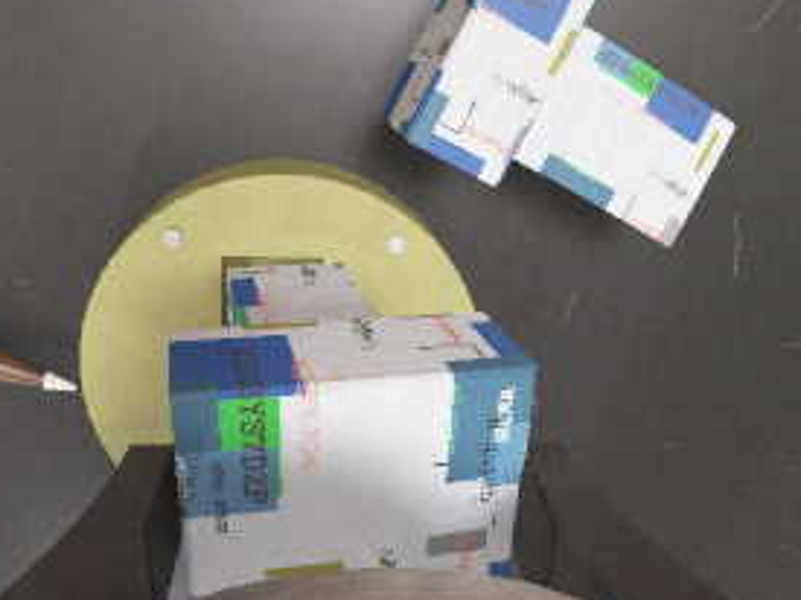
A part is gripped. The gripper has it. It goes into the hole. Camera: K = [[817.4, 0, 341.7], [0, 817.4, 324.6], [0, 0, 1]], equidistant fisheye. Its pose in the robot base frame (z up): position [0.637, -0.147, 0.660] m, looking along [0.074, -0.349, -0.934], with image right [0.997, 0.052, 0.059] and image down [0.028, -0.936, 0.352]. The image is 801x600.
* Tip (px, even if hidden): (285, 339)
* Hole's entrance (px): (270, 324)
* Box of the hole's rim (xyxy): [221, 255, 323, 389]
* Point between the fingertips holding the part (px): (346, 487)
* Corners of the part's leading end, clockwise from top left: (232, 271), (336, 266), (334, 401), (237, 409)
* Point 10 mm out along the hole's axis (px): (269, 337)
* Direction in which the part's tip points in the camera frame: [-0.20, -0.36, 0.91]
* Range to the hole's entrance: 22.5 cm
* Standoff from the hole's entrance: 27.5 mm
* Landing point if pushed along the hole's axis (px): (286, 302)
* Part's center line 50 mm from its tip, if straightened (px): (284, 439)
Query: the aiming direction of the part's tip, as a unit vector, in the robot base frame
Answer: [-0.14, 0.01, -0.99]
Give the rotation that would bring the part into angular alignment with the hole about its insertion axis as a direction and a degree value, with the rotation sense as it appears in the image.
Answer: clockwise 2 deg
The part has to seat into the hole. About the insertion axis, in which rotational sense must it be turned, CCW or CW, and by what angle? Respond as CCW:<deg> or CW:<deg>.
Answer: CW:2
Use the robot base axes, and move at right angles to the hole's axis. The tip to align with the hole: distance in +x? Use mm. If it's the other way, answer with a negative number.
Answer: -4.1
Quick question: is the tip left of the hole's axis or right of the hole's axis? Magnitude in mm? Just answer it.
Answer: Right, 4.0 mm
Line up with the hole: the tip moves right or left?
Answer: Left
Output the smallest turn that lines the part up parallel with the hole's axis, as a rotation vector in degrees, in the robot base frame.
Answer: [-1, -8, 0]
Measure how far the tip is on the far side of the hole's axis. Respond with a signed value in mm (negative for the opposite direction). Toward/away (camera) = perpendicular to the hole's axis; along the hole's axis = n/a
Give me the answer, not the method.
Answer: -6.6
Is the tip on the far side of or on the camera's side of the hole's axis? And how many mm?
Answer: Camera's side, 6.6 mm
